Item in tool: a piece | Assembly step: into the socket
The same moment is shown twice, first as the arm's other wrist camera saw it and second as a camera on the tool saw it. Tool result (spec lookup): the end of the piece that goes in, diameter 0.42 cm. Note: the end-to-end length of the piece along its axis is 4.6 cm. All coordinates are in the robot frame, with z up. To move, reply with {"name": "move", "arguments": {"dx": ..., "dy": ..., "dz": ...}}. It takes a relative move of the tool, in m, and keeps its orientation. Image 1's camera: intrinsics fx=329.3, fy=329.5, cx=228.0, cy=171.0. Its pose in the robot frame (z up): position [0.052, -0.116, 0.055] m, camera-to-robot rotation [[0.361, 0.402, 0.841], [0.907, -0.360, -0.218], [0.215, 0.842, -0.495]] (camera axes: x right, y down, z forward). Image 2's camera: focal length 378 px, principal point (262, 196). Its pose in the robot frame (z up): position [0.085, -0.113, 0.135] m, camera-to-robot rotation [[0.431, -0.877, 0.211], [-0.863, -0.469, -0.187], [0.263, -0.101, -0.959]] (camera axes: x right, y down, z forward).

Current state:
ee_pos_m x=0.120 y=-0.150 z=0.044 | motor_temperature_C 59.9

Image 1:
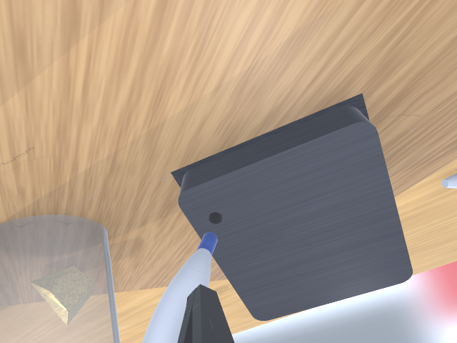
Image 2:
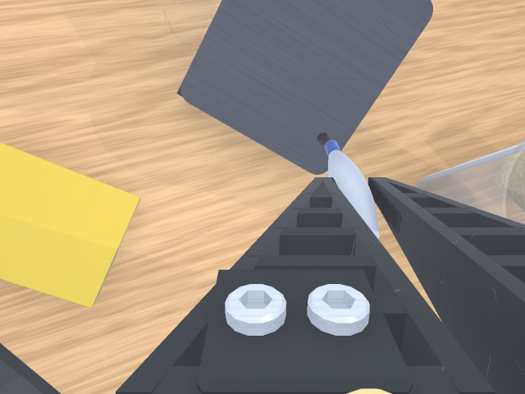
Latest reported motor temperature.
59.9 C
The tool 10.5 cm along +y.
{"name": "move", "arguments": {"dx": 0.000, "dy": 0.105, "dz": 0.000}}
